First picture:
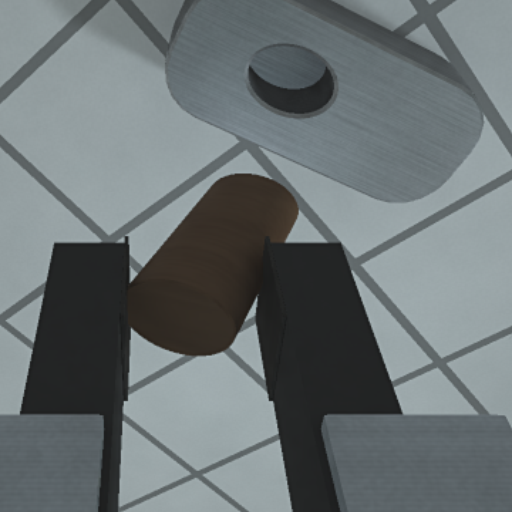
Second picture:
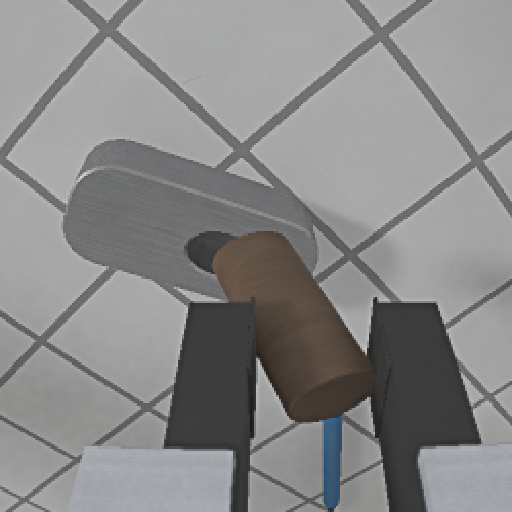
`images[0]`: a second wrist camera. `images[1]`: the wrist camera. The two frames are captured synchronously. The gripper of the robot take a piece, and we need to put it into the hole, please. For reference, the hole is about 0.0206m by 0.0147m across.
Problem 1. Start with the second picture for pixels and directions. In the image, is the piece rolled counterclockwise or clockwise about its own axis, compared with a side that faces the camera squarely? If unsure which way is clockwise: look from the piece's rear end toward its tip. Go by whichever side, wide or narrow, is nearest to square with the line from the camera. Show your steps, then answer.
Across its tip, its midline runs from (212, 264) to (288, 245)
Square to the camera, that would run from (216, 275) to (286, 234)
So it's rolled about 23° clockwise
Final answer: clockwise
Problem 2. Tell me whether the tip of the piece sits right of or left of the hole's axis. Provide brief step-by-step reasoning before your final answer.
Tip at (251, 255), hole at (221, 256)
Gap along the axis ≈ 25.3 mm
Pushed straight in, it lands at (247, 204)
Its miss has a component of 27.9 px right
Scale that way ≈ 3.54 px/mm
Offset = 27.9 / 3.54 = 7.9 mm
Final answer: right
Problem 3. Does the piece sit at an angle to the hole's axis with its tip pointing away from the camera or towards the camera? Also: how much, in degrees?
towards, 6 degrees
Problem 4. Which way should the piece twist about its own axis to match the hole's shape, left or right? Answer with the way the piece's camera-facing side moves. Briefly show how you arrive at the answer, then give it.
Across its tip, its midline runs from (212, 264) to (288, 245)
Matched to the hole, that would run from (214, 250) to (285, 259)
So it's rolled about 24° left
Final answer: right
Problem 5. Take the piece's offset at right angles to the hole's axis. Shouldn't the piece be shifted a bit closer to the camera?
No
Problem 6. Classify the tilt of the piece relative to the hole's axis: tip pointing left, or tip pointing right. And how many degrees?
left, 18 degrees
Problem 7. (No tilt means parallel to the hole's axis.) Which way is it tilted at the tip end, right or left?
left
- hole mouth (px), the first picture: (291, 82)
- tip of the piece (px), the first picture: (252, 203)
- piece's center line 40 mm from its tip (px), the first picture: (186, 302)
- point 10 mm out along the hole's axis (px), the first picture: (295, 100)
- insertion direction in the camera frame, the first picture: [0.08, -0.59, 0.80]
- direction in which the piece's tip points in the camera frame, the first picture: [0.38, -0.46, 0.80]
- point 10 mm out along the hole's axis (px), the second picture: (221, 276)
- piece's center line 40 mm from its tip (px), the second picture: (323, 377)
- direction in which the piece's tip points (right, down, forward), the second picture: [-0.38, -0.66, 0.64]
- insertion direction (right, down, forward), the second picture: [-0.08, -0.64, 0.77]
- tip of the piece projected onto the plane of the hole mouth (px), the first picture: (248, 148)
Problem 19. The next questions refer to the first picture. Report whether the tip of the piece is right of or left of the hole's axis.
left
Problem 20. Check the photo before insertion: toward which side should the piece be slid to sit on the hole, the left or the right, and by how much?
The right, 11.6 mm
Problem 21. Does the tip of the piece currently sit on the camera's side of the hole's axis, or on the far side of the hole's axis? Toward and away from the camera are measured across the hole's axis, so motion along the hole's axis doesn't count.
far side
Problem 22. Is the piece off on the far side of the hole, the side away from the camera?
Yes
